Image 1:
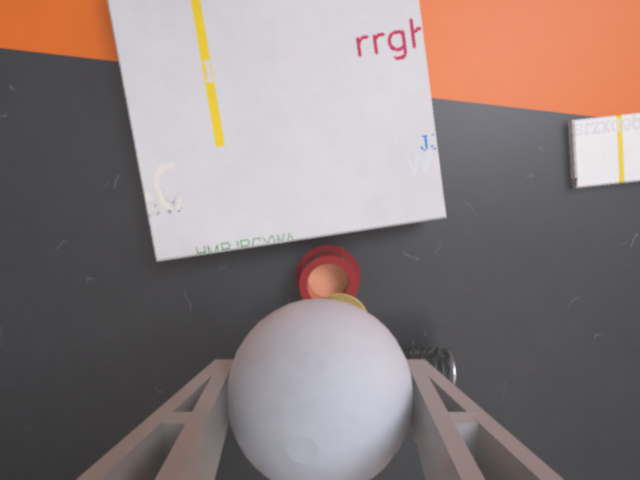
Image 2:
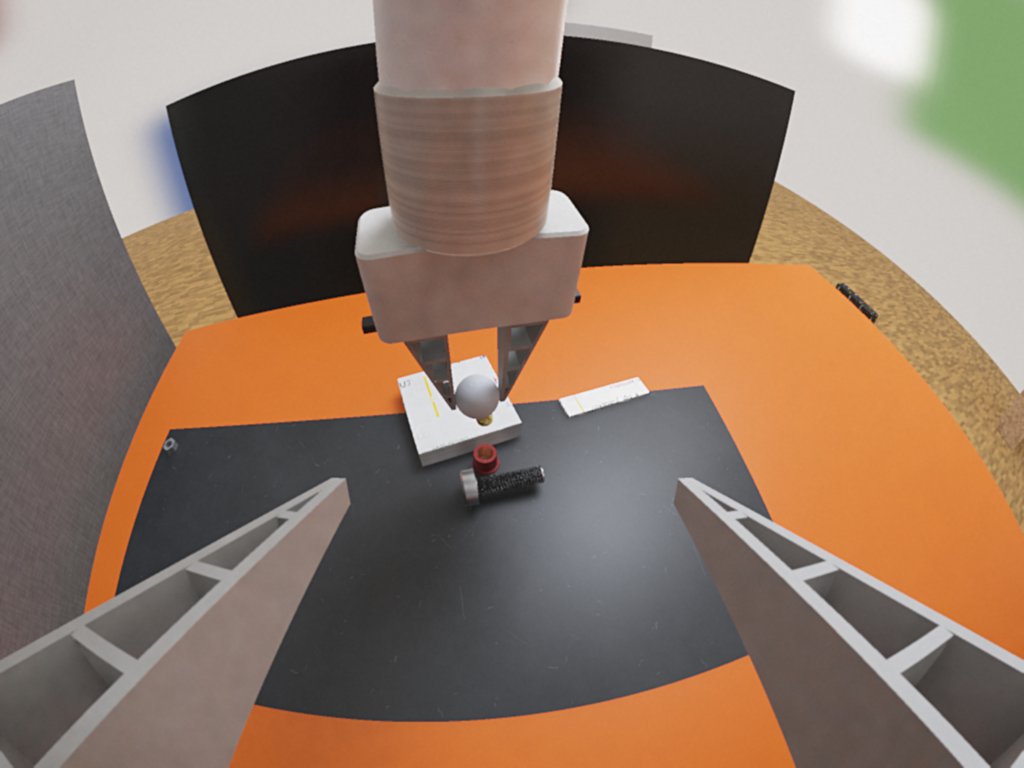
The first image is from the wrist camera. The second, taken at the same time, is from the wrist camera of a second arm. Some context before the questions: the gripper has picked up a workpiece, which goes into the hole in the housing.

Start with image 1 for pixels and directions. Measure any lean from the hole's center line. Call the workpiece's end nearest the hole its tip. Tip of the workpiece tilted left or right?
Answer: Right
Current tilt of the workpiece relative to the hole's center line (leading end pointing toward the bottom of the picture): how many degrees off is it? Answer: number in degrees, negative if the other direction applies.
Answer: -7
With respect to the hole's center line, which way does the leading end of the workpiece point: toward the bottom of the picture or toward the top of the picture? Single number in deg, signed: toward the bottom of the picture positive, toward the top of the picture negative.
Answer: -7
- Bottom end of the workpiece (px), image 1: (340, 319)
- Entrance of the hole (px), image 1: (328, 285)
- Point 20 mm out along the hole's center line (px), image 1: (330, 298)
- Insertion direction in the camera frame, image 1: [0.00, -0.10, 1.00]
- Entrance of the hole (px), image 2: (485, 453)
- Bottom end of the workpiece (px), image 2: (485, 419)
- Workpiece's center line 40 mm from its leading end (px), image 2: (475, 390)
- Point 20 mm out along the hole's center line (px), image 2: (484, 439)
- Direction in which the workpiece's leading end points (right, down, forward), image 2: [0.12, 0.57, 0.81]
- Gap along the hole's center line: 0.0451 m
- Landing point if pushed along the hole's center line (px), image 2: (487, 452)
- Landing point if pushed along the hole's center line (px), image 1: (335, 283)
